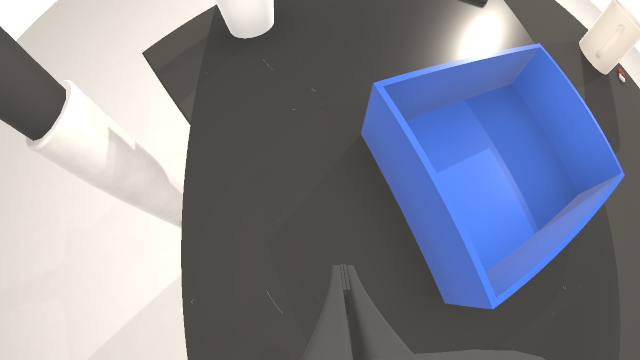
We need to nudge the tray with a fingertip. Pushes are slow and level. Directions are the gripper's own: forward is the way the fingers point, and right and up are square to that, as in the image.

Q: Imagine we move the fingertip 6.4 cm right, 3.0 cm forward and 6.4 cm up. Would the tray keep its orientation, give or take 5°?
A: No
